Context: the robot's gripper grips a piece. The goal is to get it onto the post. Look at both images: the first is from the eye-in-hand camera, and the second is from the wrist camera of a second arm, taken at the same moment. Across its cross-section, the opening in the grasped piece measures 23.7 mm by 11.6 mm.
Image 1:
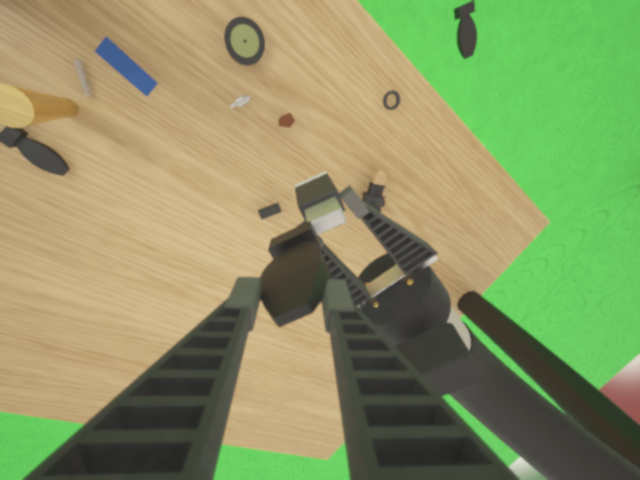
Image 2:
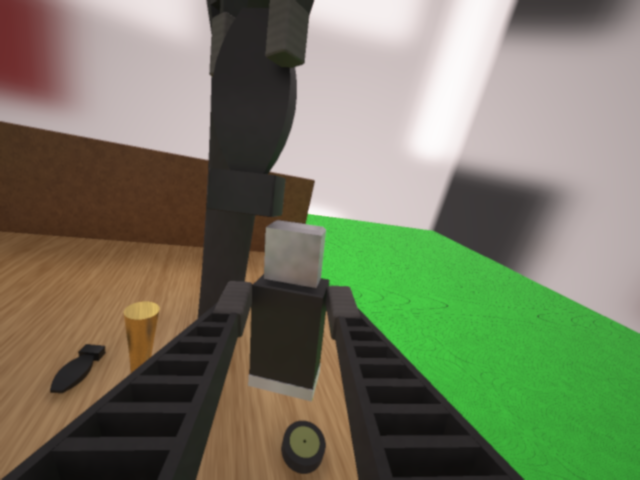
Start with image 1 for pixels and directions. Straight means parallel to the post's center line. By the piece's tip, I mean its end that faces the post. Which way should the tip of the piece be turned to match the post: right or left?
Left
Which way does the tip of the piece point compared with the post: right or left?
Right
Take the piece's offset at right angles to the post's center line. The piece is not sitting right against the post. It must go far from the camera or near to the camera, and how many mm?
Near to the camera, by 4.8 mm.
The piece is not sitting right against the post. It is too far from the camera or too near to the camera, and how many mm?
Too far from the camera, by 4.8 mm.
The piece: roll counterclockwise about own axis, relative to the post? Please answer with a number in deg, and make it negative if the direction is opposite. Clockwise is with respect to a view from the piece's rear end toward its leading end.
+1.4
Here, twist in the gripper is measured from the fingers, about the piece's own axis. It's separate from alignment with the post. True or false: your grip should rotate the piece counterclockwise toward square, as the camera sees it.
False
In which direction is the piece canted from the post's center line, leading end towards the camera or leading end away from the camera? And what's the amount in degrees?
7.5° away
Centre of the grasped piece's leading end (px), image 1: (295, 240)
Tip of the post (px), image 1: (327, 223)
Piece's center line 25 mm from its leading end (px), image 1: (294, 256)
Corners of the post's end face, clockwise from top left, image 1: (310, 225), (340, 211), (344, 222), (315, 234)
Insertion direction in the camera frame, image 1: [-0.12, -0.45, 0.88]
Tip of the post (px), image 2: (297, 225)
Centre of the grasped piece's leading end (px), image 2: (245, 212)
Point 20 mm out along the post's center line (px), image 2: (300, 174)
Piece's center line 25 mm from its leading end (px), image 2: (250, 150)
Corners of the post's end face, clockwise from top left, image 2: (270, 223), (277, 220), (322, 226), (319, 230)
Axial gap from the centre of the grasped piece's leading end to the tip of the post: 2.5 mm
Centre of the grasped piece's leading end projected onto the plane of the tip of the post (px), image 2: (245, 218)
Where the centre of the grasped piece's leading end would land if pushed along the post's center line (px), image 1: (295, 238)
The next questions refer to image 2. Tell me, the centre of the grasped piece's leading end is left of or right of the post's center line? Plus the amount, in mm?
20.8 mm left
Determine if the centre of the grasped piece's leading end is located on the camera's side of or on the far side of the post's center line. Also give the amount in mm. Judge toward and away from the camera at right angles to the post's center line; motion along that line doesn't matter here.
7.3 mm to the far side
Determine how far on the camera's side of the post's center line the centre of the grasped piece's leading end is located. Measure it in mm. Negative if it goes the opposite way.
-7.3
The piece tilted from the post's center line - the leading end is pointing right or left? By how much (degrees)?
2.5° left
